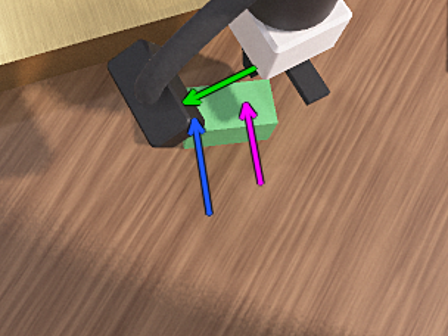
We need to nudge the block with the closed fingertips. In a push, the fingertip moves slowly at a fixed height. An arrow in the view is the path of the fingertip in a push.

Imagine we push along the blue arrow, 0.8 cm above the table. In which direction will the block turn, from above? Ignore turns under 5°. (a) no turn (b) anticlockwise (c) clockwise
c
